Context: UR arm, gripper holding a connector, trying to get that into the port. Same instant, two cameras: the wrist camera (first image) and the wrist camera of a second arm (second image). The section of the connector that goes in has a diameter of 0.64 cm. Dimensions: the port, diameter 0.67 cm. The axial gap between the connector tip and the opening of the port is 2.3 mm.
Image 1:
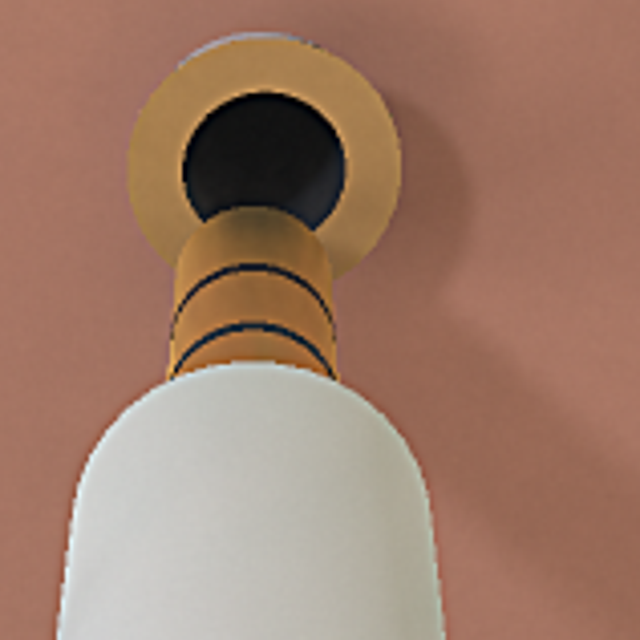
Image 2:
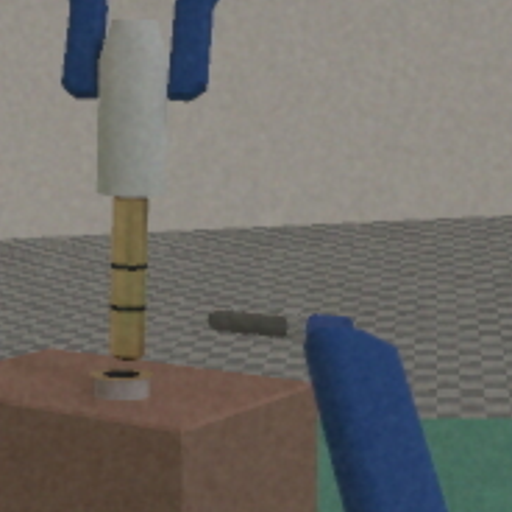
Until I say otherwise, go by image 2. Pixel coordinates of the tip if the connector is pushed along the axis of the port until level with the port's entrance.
(127, 370)
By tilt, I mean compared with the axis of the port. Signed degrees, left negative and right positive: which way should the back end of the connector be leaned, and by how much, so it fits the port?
-2°
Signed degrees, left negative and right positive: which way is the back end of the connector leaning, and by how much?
+2°
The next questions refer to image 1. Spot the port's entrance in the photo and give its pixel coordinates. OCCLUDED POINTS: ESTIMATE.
(264, 170)
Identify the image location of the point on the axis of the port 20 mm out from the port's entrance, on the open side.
(290, 336)
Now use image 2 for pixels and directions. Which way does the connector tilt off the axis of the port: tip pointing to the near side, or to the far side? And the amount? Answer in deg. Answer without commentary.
3° to the far side
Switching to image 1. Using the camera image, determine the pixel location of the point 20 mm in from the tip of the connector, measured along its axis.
(252, 435)
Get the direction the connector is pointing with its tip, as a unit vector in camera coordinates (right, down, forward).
[0.00, -0.30, 0.95]
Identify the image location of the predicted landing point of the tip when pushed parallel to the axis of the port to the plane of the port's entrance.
(250, 256)
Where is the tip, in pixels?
(253, 274)
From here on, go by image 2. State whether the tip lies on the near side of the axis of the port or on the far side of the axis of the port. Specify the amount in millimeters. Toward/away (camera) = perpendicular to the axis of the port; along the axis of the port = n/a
4 mm to the far side
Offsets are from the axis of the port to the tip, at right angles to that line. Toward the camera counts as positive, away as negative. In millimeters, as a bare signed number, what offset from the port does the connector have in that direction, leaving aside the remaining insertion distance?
-4
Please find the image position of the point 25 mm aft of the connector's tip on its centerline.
(130, 220)
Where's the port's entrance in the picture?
(121, 374)
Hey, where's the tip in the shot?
(127, 357)
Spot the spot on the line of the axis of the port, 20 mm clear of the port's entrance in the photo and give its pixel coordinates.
(119, 263)
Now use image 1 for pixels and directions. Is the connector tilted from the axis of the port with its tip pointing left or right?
right
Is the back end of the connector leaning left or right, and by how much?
Left, 2°
